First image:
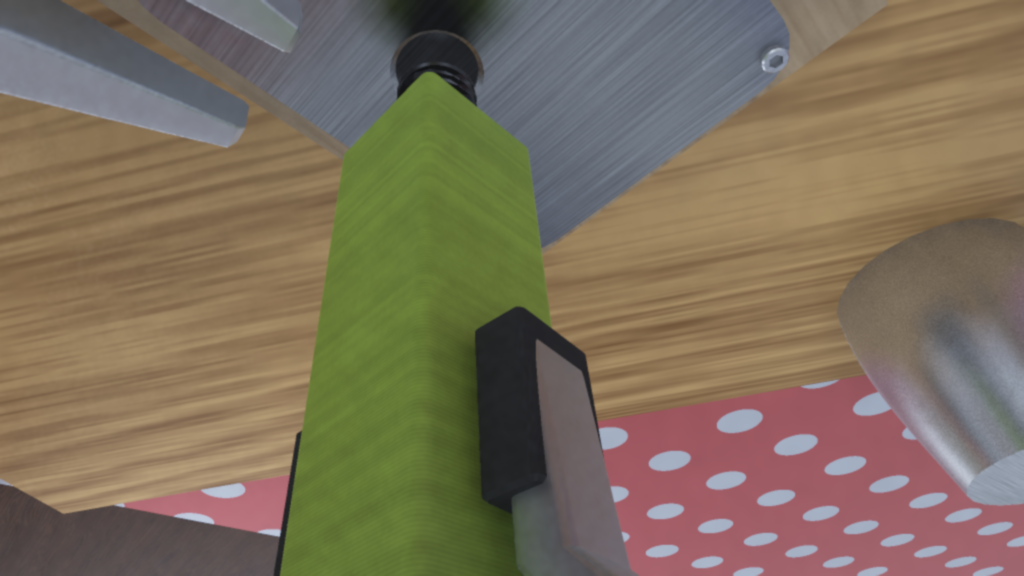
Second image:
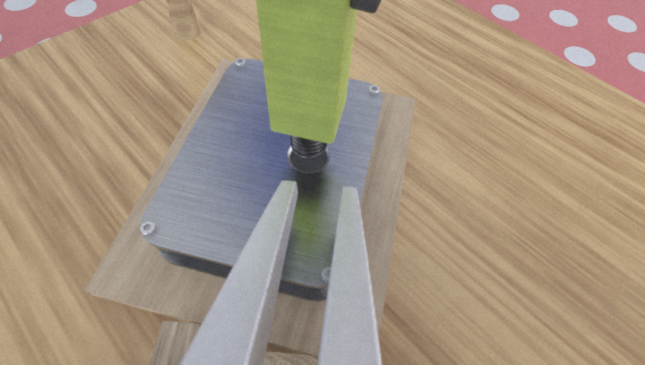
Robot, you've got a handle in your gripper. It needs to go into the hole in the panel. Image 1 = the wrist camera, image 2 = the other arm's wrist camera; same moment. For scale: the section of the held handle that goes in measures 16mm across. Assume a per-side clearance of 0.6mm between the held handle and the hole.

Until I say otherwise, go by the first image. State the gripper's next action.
It's lined up and straight, so guide it straight in.
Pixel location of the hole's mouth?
[437, 74]
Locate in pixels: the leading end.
[437, 94]
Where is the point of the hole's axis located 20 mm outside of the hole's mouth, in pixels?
[436, 131]
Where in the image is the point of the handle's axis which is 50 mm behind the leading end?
[435, 277]
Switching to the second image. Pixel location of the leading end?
[308, 145]
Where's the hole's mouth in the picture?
[308, 155]
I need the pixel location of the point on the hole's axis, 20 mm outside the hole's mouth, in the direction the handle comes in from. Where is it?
[309, 126]
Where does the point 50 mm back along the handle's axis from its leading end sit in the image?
[310, 48]
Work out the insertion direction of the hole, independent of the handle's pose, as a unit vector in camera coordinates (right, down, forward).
[-0.04, 0.53, 0.85]
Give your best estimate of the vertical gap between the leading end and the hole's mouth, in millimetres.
8 mm
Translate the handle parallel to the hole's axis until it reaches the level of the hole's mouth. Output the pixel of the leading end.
[308, 155]
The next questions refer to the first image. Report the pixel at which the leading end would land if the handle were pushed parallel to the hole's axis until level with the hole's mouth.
[437, 74]
